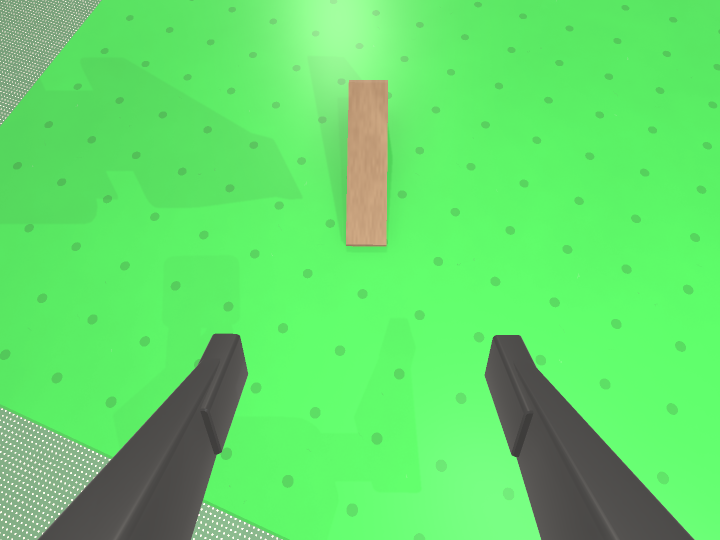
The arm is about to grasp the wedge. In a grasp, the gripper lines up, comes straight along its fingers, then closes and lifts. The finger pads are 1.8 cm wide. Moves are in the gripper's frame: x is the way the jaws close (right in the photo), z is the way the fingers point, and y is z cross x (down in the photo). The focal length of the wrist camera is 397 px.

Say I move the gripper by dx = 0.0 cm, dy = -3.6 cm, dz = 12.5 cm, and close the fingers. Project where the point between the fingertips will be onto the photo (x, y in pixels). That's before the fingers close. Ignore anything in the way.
(366, 159)

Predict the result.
The fingers miss it, and close on air.
